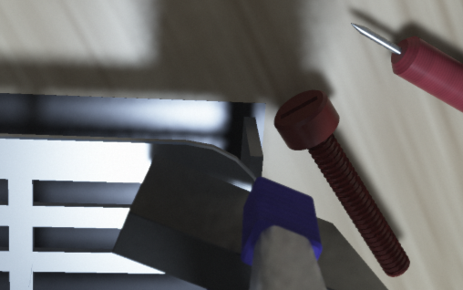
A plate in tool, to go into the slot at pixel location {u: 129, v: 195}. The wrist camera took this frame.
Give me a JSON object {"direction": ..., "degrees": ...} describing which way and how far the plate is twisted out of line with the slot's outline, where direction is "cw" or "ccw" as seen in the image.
{"direction": "cw", "degrees": 19}
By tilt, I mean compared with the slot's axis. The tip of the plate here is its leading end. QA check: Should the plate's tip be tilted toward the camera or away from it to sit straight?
The tip should be tilted 19° toward the camera.
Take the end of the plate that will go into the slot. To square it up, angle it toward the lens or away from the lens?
Toward the lens
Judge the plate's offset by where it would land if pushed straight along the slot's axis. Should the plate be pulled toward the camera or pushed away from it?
pushed
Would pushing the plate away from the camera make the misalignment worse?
No
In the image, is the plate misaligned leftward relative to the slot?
No
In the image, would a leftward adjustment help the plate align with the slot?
Yes
